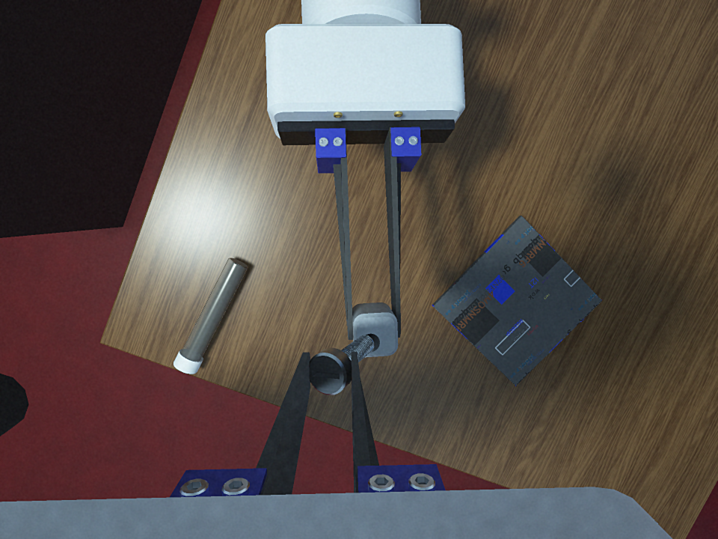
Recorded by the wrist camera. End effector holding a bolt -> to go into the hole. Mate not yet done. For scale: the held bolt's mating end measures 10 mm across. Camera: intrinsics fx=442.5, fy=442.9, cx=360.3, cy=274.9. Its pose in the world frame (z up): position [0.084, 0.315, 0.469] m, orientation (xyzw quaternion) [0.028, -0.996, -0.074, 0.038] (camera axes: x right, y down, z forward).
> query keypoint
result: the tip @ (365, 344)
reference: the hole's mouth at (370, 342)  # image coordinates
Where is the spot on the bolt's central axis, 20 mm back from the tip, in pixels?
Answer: (350, 355)

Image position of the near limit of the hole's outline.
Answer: (367, 334)

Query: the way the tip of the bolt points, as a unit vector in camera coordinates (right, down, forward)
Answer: [0.39, -0.15, 0.91]

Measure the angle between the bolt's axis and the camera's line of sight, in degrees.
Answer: 28.0

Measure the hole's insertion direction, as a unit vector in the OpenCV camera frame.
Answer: [-0.07, -0.15, 0.99]

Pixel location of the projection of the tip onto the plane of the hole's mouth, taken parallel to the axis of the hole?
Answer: (363, 335)

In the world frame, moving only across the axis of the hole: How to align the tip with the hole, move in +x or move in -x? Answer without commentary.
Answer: -x

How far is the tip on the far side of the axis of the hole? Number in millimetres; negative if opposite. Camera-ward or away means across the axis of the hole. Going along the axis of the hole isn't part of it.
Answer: -5

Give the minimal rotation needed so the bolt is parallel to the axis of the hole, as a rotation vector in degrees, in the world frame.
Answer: [2, -27, 0]

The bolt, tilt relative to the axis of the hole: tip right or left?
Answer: right

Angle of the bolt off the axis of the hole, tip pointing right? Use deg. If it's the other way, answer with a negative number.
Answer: 25.7

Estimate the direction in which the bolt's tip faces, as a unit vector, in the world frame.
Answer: [-0.45, -0.03, -0.89]

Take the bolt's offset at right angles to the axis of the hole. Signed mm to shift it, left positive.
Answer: -3 mm

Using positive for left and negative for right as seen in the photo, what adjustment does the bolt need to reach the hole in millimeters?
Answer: -3 mm
